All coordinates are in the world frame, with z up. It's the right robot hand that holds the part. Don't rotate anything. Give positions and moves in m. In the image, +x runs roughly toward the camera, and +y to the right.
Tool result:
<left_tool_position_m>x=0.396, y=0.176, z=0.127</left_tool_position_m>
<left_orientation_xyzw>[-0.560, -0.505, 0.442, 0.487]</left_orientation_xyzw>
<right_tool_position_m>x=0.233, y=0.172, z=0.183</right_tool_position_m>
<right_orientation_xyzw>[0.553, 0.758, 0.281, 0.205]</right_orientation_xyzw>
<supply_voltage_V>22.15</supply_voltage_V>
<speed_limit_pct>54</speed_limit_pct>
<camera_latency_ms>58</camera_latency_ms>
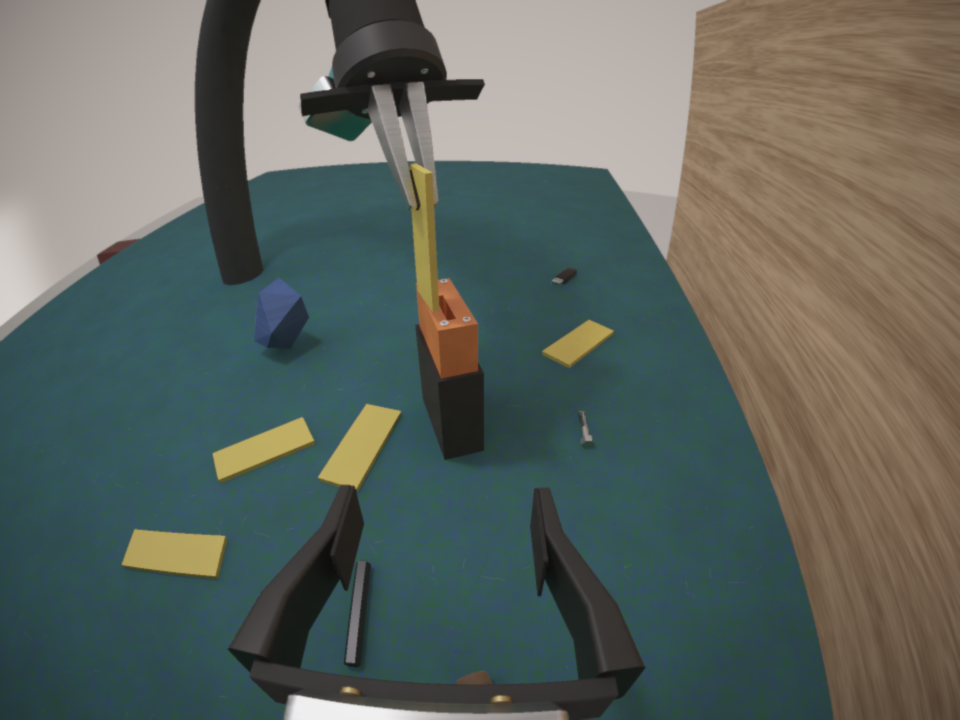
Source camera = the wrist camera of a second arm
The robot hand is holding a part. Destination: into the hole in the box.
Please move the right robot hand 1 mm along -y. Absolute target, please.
x=0.233, y=0.171, z=0.183
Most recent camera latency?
58 ms
